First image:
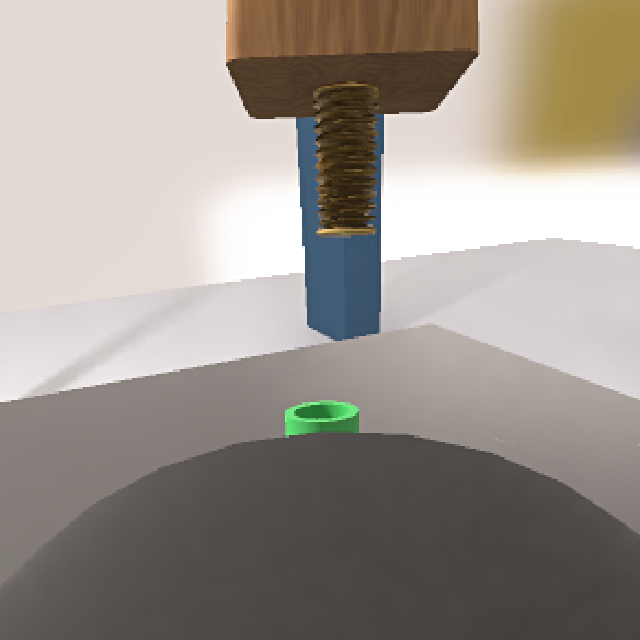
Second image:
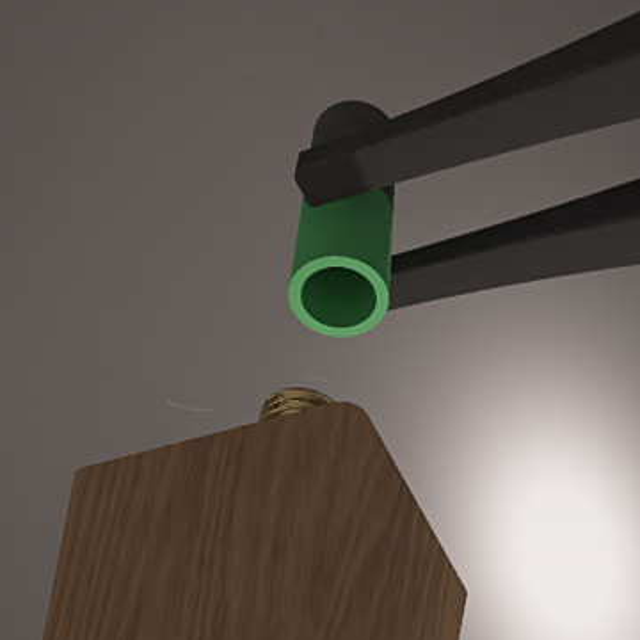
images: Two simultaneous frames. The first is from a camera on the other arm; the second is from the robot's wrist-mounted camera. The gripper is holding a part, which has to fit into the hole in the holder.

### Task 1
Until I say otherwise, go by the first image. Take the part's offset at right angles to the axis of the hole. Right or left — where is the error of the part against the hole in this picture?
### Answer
Right
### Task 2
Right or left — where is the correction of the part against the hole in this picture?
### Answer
Left
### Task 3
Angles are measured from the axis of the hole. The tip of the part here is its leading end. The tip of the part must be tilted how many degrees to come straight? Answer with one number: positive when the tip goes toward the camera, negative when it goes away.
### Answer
-2°
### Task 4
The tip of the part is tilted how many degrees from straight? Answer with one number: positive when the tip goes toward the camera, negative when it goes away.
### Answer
+2°
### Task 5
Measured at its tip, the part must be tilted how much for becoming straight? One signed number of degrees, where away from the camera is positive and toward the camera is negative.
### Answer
+2°
